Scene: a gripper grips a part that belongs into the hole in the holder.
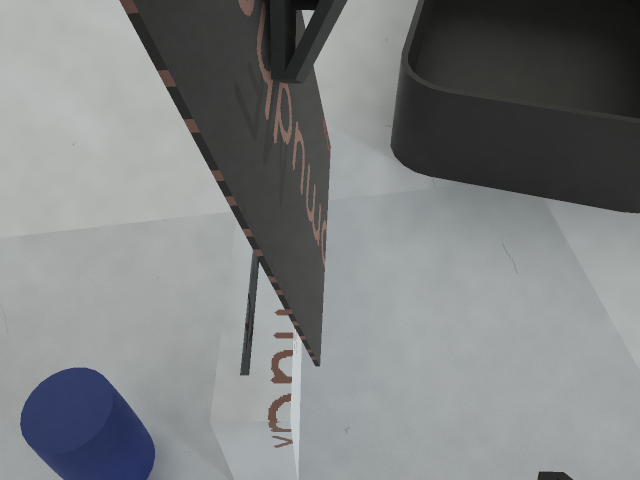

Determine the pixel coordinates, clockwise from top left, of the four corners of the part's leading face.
[327, 151], [330, 151], [320, 359], [316, 359]

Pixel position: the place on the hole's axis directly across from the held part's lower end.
[247, 226]

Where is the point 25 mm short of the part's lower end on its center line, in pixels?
[303, 176]

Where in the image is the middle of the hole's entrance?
[254, 271]

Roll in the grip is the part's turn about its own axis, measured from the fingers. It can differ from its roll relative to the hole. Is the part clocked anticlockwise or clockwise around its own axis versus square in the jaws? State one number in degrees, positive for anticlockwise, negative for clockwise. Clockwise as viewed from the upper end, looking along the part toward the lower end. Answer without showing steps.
+1

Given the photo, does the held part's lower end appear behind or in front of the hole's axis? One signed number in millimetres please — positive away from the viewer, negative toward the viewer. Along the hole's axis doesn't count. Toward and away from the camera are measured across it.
-6.9

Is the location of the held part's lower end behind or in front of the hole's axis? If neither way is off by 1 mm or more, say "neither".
in front

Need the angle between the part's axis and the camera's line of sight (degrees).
31

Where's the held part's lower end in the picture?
[324, 244]

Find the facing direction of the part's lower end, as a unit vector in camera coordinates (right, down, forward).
[0.15, 0.50, 0.85]

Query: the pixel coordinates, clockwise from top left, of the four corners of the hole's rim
[258, 191], [265, 191], [249, 373], [240, 373]

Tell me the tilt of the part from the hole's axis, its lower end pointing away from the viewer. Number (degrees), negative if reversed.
+8

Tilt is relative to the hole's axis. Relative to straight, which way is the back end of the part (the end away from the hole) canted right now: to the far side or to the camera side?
Camera side

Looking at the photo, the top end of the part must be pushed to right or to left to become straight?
right

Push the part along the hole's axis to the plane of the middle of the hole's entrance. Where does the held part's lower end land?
[324, 288]

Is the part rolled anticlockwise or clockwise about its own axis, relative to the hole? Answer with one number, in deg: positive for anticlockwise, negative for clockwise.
-3

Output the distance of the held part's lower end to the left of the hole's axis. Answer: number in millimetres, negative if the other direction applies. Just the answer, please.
-16.5
